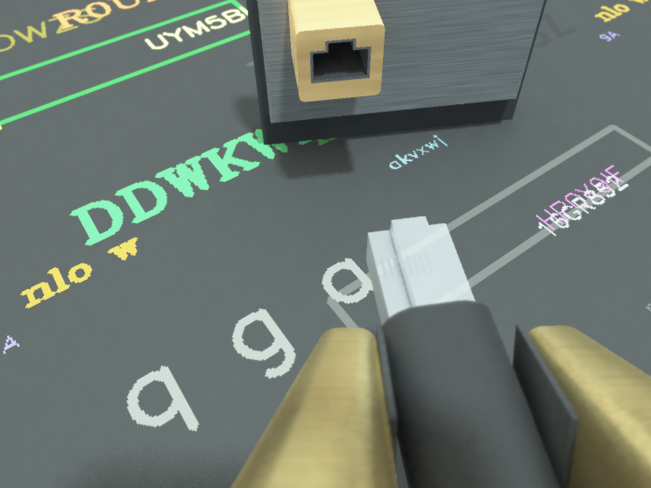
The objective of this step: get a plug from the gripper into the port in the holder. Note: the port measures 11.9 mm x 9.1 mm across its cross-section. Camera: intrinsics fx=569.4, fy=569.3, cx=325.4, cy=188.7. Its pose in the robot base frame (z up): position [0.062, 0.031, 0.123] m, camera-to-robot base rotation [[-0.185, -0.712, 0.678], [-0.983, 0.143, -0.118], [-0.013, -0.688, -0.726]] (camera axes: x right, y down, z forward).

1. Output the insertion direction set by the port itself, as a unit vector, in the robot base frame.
[1.00, -0.05, 0.00]
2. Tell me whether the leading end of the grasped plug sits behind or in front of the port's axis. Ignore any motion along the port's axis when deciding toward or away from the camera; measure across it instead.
In front
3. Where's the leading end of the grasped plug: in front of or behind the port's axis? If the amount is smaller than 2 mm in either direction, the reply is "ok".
In front
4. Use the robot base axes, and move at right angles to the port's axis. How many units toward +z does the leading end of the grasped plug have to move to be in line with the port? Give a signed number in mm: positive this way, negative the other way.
-3.8
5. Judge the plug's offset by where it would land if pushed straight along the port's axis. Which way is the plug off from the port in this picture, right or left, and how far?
Right, 2.3 mm
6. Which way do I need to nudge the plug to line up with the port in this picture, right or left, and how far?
Left, 2.3 mm
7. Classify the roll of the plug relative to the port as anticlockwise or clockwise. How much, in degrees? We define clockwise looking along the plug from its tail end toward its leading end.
0 deg
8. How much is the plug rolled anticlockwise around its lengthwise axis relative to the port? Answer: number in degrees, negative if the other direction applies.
0
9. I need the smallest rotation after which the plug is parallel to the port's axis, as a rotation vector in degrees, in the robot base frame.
[0, 0, 0]
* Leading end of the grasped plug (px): [404, 240]
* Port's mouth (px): [340, 64]
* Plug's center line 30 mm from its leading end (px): [467, 445]
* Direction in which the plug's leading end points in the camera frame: [-0.14, -0.72, 0.68]
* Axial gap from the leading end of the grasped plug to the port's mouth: 52.3 mm
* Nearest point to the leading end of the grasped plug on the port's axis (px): [393, 257]
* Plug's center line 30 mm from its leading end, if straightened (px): [466, 446]
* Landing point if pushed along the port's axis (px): [347, 49]
